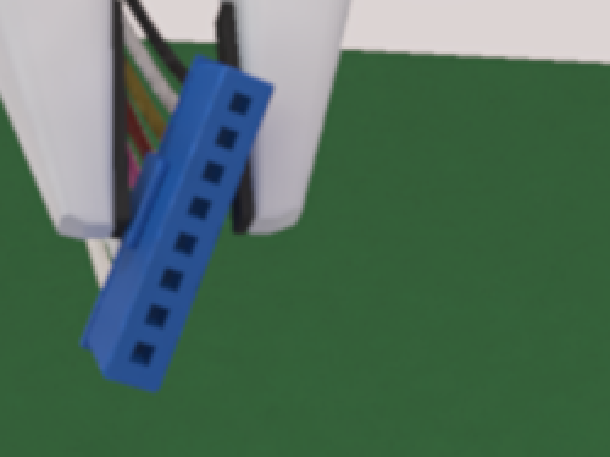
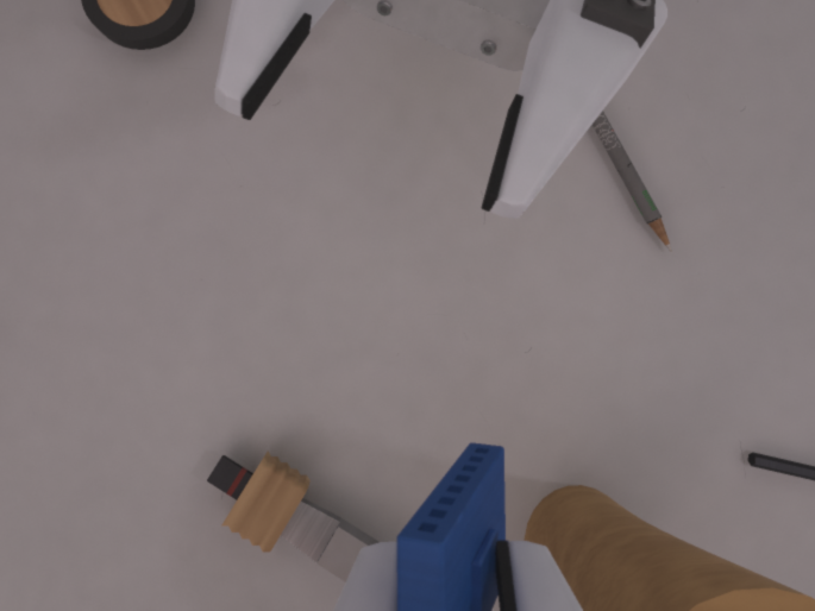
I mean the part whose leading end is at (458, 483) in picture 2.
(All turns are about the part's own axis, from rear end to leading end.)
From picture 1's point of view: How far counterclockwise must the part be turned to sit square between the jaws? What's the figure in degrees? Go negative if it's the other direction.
20
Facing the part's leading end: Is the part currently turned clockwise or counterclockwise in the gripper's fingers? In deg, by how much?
Clockwise, 20 deg
